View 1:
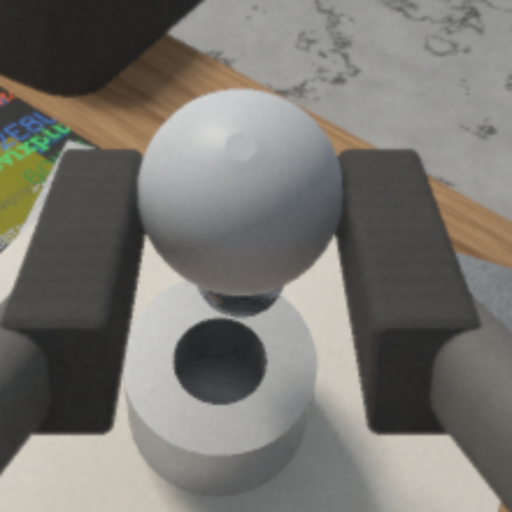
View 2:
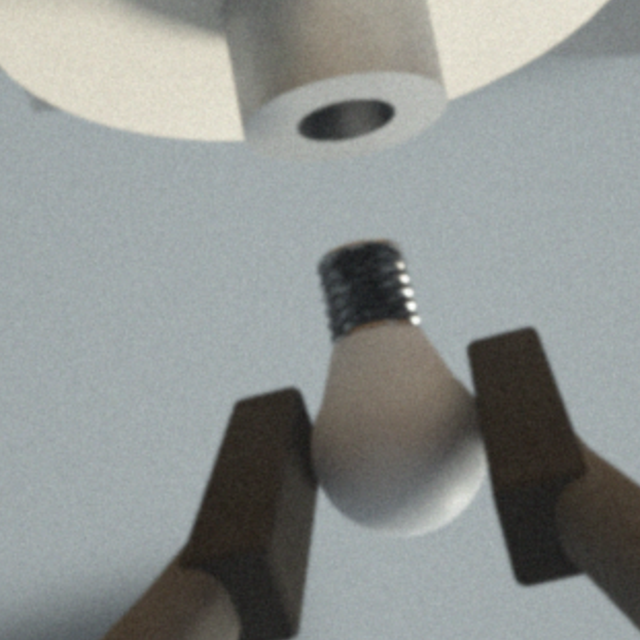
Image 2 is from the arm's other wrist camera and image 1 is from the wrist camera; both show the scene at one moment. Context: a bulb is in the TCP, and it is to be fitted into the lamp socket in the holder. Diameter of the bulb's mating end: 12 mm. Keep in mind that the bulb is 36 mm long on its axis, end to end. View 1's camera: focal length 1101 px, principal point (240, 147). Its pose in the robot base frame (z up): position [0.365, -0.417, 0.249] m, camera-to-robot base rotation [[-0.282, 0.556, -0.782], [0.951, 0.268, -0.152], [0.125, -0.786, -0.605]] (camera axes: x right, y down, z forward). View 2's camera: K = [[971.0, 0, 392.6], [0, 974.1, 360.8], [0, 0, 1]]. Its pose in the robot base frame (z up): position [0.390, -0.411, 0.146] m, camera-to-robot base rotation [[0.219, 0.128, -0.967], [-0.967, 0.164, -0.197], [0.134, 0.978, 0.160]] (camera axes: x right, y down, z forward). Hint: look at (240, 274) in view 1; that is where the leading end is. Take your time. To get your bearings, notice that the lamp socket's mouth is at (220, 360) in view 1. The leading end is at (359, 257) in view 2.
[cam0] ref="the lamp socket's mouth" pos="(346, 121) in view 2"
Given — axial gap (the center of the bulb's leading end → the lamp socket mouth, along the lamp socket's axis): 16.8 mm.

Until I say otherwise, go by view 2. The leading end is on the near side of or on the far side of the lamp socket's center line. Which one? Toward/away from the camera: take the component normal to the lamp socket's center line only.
far side
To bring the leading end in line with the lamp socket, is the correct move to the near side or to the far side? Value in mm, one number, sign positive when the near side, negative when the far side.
4.3
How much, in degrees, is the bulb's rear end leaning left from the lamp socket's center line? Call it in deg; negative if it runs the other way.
-1
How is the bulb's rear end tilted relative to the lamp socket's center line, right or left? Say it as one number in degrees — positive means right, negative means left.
1
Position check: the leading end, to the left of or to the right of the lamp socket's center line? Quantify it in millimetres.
left, 1.7 mm
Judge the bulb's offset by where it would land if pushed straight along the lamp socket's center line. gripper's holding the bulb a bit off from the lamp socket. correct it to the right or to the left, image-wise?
to the right
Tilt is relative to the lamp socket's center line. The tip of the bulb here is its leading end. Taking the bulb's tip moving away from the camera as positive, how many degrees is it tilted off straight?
10°
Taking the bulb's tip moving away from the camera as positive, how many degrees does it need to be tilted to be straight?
-10°
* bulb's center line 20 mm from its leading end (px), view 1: (240, 212)
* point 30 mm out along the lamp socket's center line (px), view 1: (225, 248)
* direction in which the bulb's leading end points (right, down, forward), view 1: [0.00, 0.44, 0.90]
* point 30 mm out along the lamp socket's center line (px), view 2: (391, 348)
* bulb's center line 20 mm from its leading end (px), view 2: (390, 403)
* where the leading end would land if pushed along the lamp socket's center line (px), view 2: (335, 136)
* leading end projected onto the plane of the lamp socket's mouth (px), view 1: (236, 333)
